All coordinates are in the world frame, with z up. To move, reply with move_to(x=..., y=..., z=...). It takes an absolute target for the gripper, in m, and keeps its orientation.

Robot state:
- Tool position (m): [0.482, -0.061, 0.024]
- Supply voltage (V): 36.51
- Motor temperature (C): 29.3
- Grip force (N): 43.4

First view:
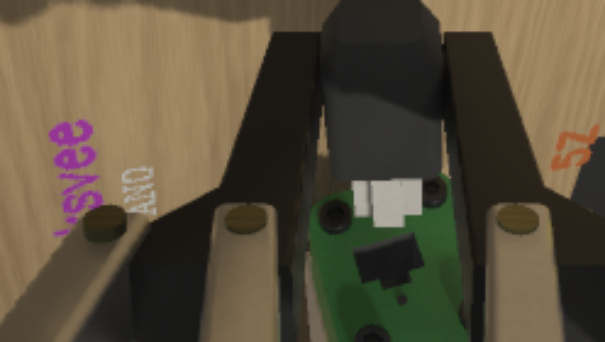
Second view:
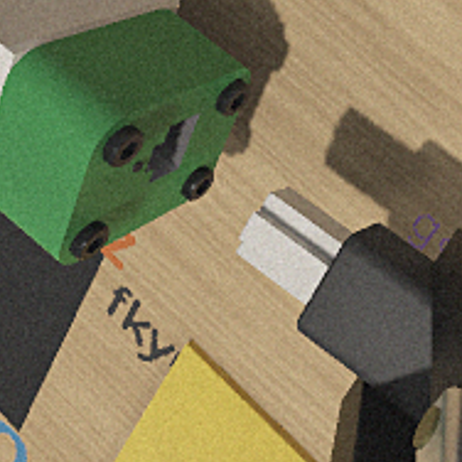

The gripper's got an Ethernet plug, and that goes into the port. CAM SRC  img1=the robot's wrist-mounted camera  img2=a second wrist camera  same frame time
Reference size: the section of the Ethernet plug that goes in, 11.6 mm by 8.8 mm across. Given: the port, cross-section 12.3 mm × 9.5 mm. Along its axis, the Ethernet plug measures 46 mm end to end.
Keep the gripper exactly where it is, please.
move_to(x=0.482, y=-0.061, z=0.024)
